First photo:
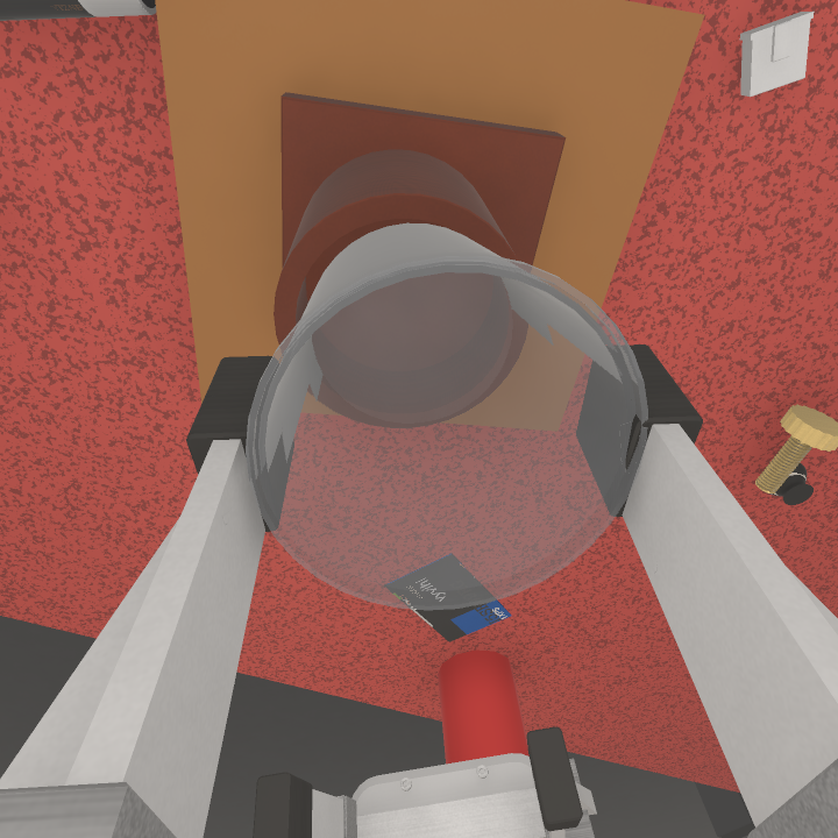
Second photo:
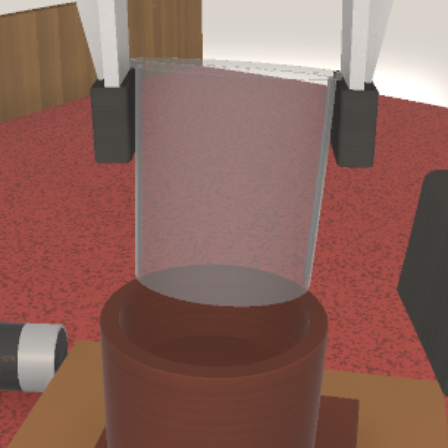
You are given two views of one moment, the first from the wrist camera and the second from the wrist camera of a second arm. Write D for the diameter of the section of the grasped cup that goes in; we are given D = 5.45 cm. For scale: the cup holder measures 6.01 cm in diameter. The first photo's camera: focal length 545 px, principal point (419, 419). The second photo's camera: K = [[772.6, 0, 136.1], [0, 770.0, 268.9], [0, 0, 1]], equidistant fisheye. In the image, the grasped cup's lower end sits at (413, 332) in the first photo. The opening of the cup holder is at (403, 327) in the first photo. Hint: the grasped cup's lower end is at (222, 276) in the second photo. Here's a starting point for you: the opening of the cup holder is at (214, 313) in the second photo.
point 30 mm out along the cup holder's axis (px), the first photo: (408, 383)
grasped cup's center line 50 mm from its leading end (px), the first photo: (439, 417)
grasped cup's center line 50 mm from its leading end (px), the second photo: (233, 115)
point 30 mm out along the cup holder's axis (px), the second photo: (216, 226)
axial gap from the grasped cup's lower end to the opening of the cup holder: 11.4 mm
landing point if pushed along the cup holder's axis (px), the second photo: (221, 307)
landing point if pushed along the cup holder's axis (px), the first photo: (411, 313)

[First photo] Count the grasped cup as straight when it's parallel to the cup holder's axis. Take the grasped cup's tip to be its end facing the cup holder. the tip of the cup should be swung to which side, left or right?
right

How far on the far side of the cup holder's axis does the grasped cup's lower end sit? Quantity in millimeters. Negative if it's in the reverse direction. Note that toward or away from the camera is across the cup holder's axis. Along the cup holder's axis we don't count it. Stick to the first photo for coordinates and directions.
-3.9

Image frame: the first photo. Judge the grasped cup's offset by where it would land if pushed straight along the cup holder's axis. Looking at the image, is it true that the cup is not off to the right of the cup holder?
No

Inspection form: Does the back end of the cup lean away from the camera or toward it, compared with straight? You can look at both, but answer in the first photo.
The back end leans 9° toward the camera.

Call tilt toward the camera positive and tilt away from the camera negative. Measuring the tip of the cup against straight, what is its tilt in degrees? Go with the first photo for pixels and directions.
-9°
